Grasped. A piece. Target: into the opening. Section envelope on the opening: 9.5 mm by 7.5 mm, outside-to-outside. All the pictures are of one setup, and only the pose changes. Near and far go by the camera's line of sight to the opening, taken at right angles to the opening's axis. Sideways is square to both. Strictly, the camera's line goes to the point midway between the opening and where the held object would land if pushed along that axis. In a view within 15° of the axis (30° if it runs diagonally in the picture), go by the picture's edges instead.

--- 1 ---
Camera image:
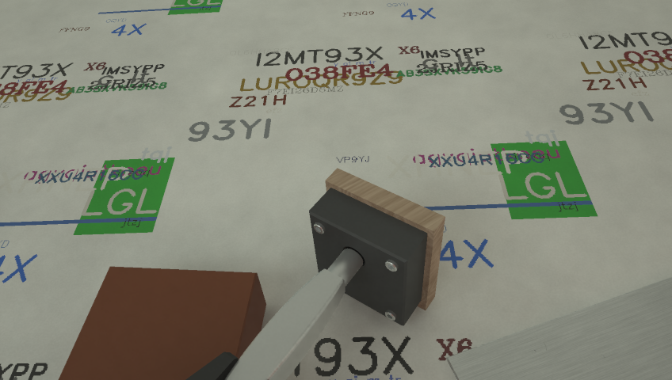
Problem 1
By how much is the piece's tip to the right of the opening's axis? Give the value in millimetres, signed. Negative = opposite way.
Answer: 0.0

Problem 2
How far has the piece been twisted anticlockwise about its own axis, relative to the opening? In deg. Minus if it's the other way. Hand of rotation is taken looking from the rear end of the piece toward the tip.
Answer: 0

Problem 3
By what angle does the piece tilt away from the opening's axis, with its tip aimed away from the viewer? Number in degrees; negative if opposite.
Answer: 0

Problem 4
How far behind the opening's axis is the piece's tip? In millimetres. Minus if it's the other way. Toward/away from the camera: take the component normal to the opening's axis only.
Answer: 0.0
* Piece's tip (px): (353, 256)

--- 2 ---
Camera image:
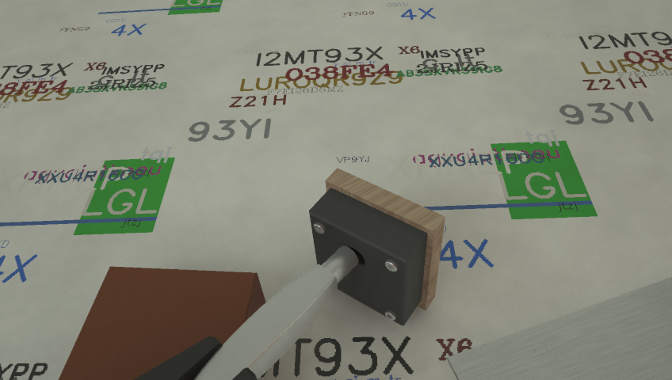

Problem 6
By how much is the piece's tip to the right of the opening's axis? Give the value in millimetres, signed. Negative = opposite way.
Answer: -1.6

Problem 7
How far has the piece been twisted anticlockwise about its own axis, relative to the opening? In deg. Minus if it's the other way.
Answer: 0

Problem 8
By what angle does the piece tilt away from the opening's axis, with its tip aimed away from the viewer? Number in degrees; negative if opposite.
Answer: -3

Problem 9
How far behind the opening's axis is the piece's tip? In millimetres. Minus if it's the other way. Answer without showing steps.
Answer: -0.2
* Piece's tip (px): (349, 254)

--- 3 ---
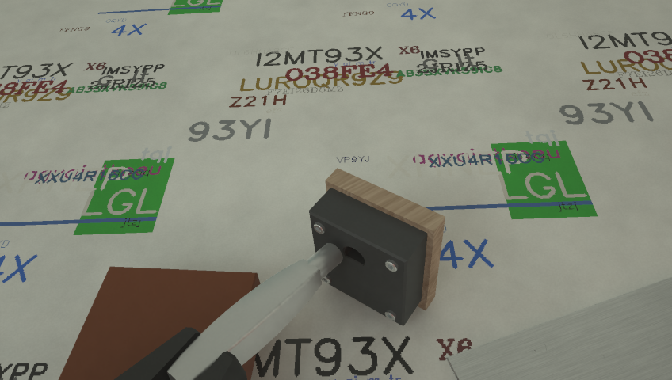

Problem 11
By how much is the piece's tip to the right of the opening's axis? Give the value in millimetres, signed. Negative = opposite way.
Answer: -6.8

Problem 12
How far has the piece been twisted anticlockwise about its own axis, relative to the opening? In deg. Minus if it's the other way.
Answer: 6

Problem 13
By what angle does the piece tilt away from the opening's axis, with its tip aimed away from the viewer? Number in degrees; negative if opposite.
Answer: 3

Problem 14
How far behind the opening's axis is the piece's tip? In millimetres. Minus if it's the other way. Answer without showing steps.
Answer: 3.8
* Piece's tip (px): (334, 252)

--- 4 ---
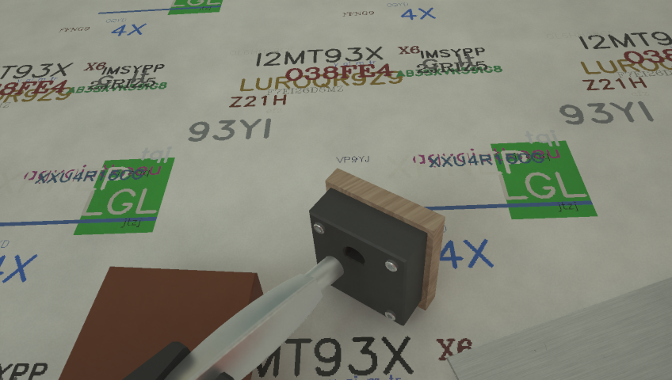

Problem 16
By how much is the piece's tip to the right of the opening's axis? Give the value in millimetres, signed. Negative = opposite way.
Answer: -3.2

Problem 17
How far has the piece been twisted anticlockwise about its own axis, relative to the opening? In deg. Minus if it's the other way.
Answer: 26

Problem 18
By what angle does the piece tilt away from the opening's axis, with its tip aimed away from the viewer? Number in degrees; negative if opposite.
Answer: 5

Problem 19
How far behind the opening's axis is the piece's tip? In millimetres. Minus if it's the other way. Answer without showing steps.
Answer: -2.7
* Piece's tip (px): (334, 265)

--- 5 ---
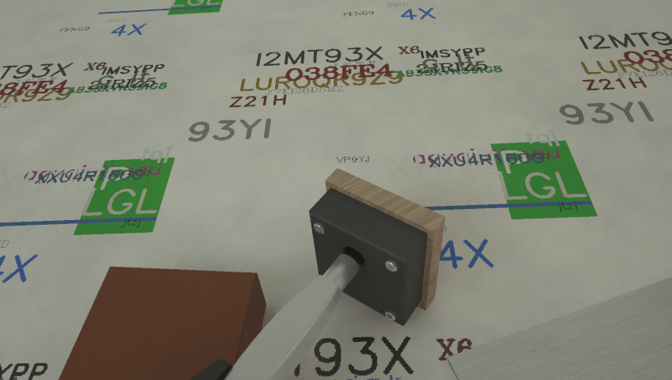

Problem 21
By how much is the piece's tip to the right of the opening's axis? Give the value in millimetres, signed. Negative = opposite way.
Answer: 0.1

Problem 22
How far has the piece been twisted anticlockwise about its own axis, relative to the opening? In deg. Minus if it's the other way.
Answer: 0

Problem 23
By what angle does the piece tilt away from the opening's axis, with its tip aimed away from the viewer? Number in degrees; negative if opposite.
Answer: 0
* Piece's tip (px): (349, 262)

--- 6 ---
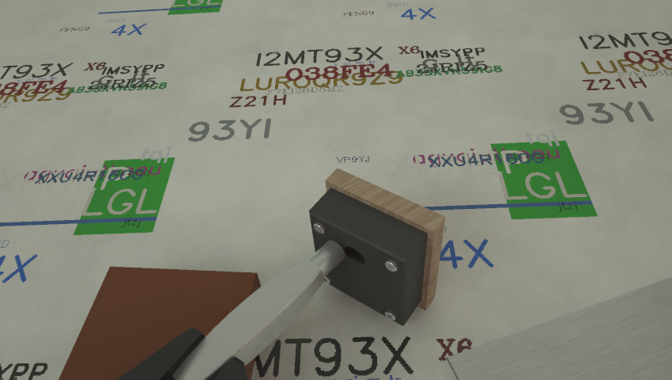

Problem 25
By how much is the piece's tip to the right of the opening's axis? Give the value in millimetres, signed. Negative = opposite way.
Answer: -6.8

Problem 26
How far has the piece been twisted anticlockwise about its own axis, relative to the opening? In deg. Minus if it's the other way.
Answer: 0

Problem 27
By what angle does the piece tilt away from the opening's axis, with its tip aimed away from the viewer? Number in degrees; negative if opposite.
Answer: -3

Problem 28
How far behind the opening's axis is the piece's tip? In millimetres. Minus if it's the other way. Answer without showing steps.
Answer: 2.9
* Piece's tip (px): (337, 249)
